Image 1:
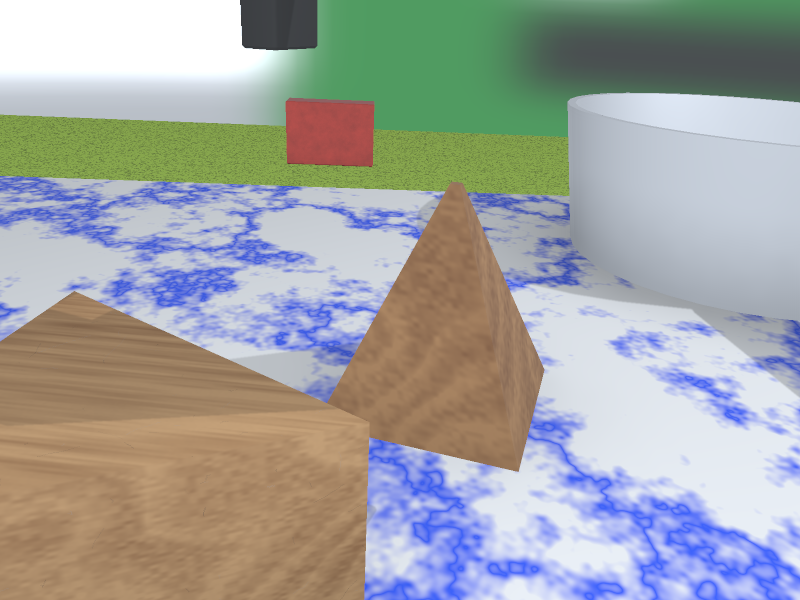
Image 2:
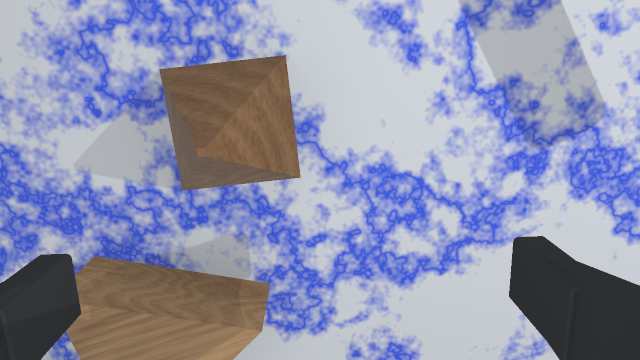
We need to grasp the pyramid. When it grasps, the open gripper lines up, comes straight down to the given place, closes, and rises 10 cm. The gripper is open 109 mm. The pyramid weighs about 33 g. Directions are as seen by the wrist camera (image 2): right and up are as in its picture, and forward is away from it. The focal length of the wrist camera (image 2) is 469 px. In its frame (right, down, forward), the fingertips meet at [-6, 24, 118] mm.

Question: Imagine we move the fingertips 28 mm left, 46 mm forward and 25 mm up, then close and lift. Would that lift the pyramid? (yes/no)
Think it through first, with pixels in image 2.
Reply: Open fingertips: [63, 182] and [376, 171]
Their height above the table: 37 mm
Way in: clear.
The fingers overlap it by 11 mm from their tips.
Width at the pads: 19 mm
Once gripped, the pads press on it about 25° from head-on.
Weight: about 33 g
Center of mass: [226, 130], 8 mm horizontally from the middle of where it's gripped
The pads can hold that.
Answer: yes
